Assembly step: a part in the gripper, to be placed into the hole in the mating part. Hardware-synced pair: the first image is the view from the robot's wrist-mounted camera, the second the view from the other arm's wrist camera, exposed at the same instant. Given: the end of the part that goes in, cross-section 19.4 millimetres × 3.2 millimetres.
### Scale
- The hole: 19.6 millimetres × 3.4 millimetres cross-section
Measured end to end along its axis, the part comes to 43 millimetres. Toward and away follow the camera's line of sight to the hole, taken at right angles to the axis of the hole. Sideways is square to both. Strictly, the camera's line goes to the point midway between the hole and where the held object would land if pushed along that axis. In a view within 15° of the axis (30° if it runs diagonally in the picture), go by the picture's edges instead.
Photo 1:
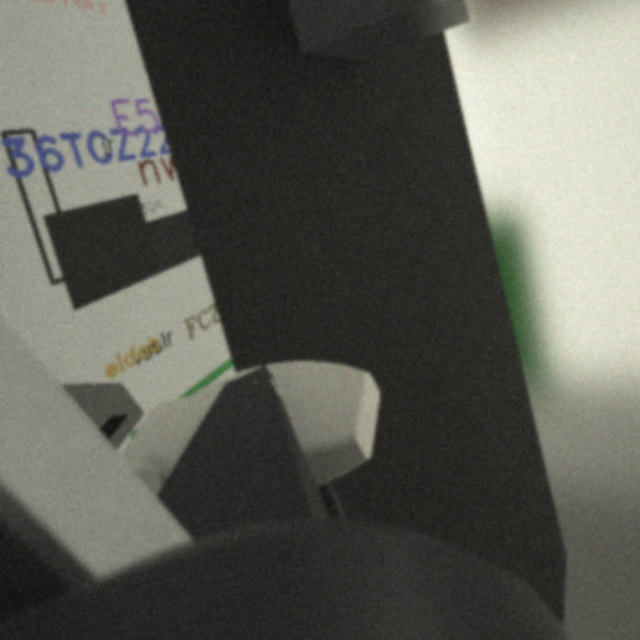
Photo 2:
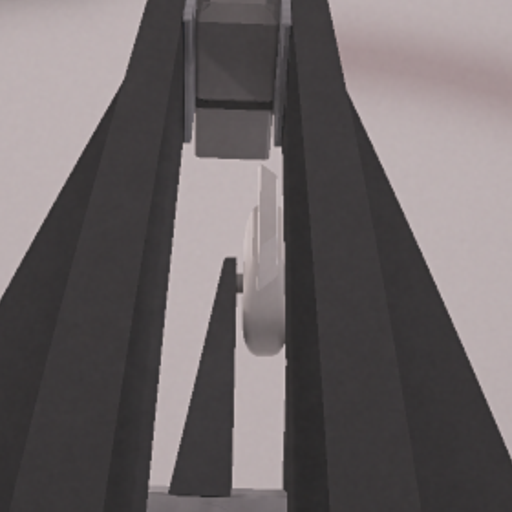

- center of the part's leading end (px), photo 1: (138, 441)
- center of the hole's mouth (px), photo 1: (91, 451)
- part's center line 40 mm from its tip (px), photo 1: (345, 416)
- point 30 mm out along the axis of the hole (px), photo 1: (200, 463)
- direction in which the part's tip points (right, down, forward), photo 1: [-0.87, 0.29, 0.40]
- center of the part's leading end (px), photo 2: (268, 203)
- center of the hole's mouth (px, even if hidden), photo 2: (234, 99)
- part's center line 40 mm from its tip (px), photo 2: (264, 323)
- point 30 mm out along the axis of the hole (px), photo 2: (228, 237)
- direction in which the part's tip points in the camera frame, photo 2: [-0.02, -0.68, -0.73]
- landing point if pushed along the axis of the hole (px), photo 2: (276, 106)
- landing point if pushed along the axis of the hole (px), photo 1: (68, 435)
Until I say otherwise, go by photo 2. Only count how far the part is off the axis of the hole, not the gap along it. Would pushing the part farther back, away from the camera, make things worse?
No
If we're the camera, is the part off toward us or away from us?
toward us
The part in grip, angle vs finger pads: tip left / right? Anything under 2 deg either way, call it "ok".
ok
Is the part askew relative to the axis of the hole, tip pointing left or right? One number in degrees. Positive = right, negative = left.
-2.2
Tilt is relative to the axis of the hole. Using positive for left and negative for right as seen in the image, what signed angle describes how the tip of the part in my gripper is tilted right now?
2.2°
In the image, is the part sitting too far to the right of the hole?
Yes
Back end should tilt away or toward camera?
toward
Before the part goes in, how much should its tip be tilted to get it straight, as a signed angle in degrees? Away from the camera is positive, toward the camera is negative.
+7.6°
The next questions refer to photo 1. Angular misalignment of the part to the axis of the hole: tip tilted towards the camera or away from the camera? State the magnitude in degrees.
towards, 2.0 deg
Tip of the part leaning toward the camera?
Yes
